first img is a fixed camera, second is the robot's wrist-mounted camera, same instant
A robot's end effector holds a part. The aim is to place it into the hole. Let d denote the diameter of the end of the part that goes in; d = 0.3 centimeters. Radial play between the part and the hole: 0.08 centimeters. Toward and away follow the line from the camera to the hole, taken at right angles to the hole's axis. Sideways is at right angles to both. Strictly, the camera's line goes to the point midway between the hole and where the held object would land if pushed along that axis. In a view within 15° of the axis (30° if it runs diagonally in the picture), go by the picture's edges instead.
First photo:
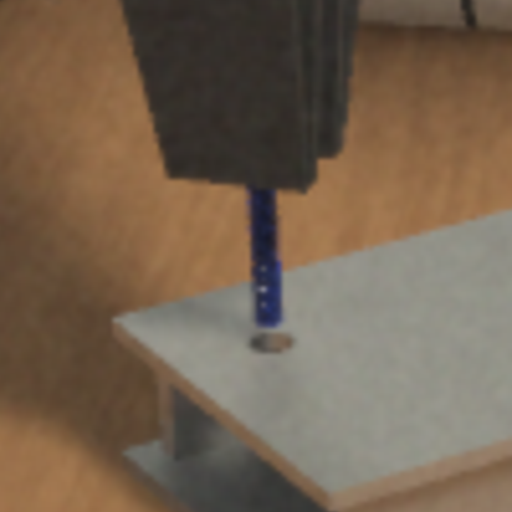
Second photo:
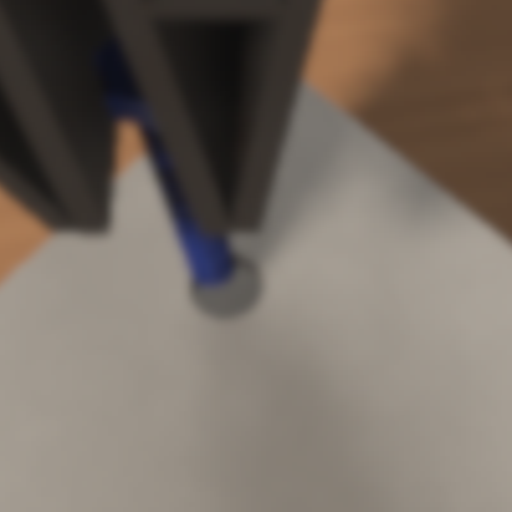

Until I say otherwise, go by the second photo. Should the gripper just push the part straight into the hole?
Yes. It's lined up and straight, so push it straight in.
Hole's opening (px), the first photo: (271, 343)
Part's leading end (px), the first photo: (268, 321)
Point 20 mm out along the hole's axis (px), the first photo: (261, 156)
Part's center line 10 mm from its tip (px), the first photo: (263, 228)
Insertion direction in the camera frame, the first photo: [0.00, 0.87, 0.50]
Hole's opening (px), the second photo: (226, 285)
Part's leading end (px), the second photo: (213, 267)
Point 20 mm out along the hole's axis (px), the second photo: (170, 124)
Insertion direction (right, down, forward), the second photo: [0.00, 0.40, 0.92]
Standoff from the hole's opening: 2.5 mm
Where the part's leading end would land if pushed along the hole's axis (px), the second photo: (219, 286)
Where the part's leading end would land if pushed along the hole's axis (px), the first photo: (270, 344)
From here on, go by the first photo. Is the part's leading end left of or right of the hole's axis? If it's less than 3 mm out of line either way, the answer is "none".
none
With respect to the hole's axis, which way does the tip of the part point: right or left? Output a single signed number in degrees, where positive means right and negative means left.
0
